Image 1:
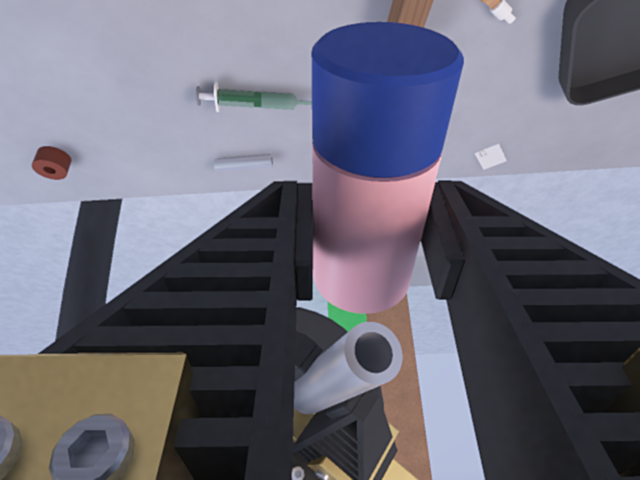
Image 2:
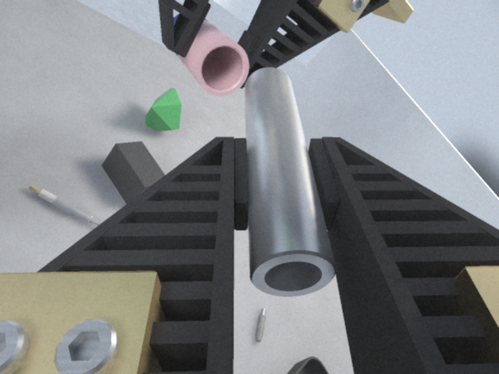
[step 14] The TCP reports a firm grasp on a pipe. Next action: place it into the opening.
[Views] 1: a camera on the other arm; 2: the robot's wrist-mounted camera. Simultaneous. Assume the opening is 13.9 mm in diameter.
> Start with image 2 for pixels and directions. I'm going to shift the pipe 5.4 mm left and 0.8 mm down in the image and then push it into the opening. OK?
Not yet. Swing the pipe's back end 22° right and 4° up in the image, pivoting on its tip. Then make that move, and push it straight in.
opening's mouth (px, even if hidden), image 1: (361, 273)
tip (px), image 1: (373, 352)
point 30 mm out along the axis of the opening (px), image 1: (352, 357)
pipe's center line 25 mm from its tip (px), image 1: (338, 374)
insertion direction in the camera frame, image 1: [0.01, -0.71, -0.71]
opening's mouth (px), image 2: (223, 69)
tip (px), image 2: (268, 90)
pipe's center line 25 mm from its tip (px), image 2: (275, 146)
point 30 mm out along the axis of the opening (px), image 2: (264, 110)
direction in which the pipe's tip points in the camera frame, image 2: [-0.03, -0.70, 0.71]
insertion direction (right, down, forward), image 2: [-0.41, -0.59, 0.70]
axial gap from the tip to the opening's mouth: 21.3 mm
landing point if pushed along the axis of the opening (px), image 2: (239, 64)
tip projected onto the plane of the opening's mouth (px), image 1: (385, 289)
